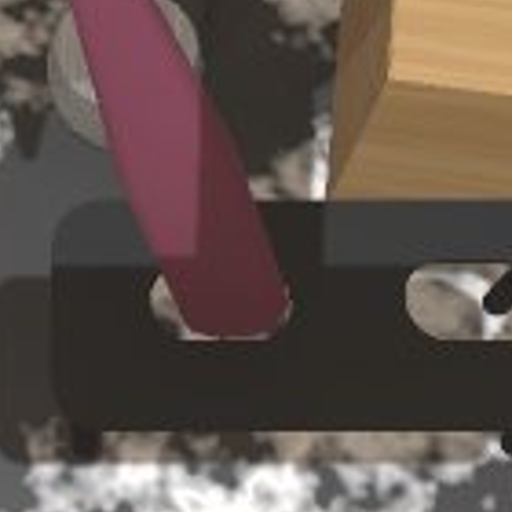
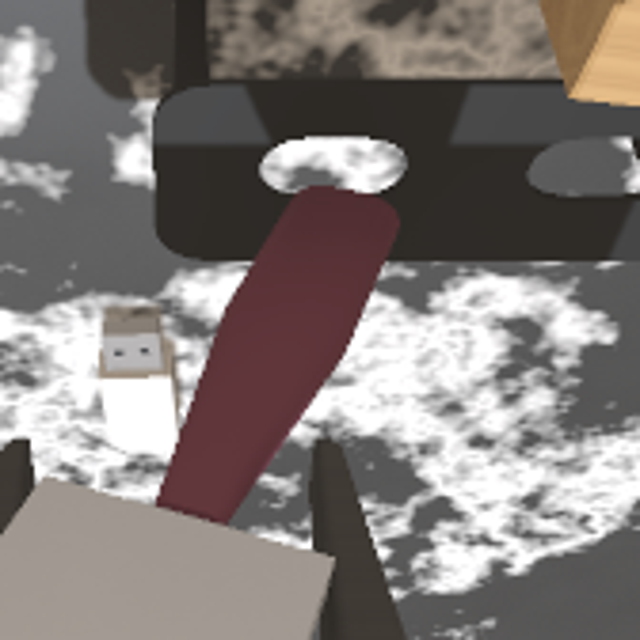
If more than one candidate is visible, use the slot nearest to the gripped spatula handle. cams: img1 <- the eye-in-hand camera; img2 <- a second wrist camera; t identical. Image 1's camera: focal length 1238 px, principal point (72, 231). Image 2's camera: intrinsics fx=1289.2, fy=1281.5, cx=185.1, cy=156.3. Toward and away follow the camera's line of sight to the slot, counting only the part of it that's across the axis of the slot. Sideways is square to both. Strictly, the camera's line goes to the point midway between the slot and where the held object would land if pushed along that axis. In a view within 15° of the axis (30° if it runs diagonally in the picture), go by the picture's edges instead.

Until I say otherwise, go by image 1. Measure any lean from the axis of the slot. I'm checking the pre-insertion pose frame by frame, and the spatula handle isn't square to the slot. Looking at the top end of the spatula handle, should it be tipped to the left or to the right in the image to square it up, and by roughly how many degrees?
To the right, about 25.4°
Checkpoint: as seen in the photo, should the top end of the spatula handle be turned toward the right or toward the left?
right
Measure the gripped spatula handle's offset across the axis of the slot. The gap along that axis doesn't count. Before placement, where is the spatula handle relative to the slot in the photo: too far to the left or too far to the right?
It's too far to the right.
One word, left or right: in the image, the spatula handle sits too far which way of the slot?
right
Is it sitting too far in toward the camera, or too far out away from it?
Too far in toward the camera
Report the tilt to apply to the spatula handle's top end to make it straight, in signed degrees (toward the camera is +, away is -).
+11.0°
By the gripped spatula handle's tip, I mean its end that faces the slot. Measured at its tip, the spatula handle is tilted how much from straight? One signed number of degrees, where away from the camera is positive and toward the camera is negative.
-11.0°
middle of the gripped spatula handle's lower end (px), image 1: (242, 324)
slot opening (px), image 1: (221, 299)
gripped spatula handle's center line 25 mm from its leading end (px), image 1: (198, 218)
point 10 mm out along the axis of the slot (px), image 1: (229, 277)
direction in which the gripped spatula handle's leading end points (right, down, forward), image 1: [0.33, 0.63, 0.70]
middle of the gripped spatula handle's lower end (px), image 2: (350, 203)
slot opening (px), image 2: (334, 171)
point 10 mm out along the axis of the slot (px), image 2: (339, 222)
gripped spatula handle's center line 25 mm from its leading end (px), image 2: (307, 285)
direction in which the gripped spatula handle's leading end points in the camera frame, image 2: [0.33, -0.40, 0.86]
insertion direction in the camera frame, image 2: [0.00, -0.71, 0.71]
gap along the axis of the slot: 2.0 mm
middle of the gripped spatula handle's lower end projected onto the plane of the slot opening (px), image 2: (349, 193)
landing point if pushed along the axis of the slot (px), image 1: (240, 328)
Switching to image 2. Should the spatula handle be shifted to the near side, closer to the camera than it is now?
Yes
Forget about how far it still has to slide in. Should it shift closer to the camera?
Yes
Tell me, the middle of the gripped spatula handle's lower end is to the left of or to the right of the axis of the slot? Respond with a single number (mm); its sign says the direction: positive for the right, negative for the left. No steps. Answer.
+1.8
